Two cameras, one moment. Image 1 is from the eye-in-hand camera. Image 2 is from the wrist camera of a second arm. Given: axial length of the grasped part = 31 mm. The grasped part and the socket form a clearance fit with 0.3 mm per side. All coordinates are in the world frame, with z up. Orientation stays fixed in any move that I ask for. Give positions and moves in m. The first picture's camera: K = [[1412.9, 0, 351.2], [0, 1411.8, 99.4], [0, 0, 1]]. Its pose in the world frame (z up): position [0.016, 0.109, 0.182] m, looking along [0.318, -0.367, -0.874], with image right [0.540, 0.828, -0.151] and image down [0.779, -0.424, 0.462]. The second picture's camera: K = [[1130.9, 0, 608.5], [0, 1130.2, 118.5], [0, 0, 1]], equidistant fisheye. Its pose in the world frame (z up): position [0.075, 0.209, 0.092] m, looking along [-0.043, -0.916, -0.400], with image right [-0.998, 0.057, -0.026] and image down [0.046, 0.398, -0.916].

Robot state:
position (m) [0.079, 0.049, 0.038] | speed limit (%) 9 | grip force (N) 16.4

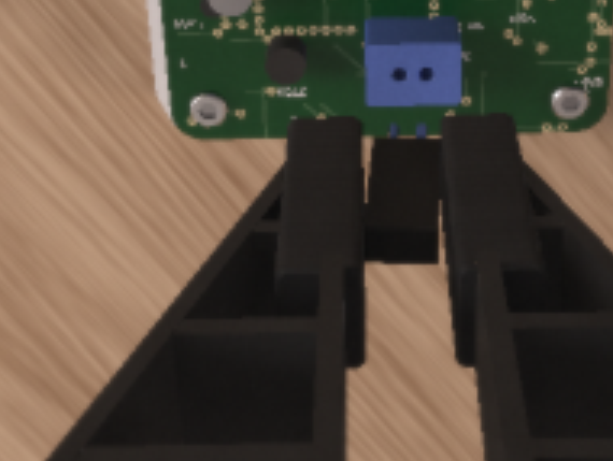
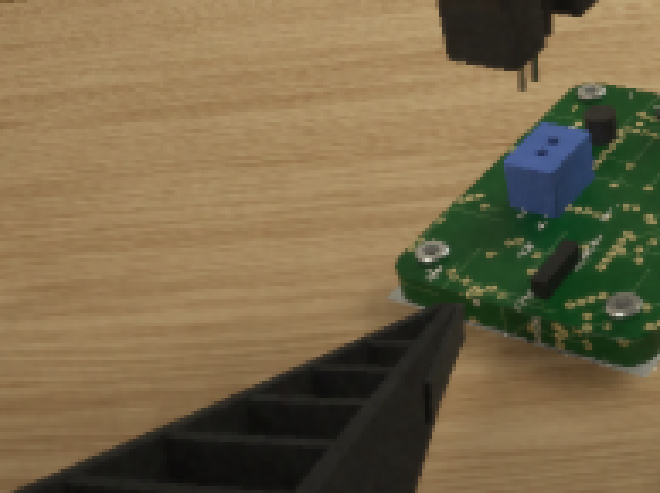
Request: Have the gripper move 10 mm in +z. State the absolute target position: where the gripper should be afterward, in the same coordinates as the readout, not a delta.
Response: [0.079, 0.049, 0.048]

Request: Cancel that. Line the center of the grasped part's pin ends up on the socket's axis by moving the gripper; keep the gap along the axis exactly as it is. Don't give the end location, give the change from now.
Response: [-0.002, 0.002, 0.000]
